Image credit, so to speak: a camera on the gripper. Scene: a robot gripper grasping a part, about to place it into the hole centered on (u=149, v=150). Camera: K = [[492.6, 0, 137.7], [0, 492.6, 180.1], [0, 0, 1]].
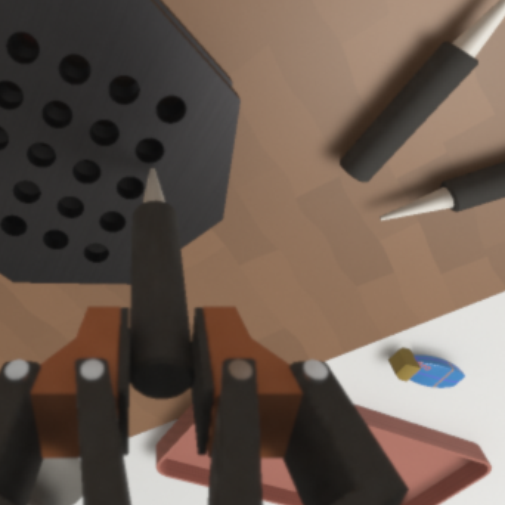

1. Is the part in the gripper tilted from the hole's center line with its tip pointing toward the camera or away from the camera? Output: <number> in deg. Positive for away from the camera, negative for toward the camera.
0.0

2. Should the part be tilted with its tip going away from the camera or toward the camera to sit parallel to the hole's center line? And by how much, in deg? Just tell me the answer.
0.0°

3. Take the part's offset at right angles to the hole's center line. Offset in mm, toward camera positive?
-8.7 mm

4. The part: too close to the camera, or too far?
Too far

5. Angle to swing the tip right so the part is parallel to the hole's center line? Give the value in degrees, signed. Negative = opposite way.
-0.4

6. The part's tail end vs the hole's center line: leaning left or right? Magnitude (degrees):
0.4° left

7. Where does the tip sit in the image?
(152, 170)

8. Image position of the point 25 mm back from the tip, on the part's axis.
(154, 206)

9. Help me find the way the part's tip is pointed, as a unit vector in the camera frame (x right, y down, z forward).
[0.00, -0.54, 0.84]

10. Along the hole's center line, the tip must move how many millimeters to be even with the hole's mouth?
0.2 mm

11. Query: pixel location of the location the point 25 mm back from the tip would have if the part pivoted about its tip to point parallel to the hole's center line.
(154, 206)

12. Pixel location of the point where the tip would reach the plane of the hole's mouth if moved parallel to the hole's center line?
(152, 169)
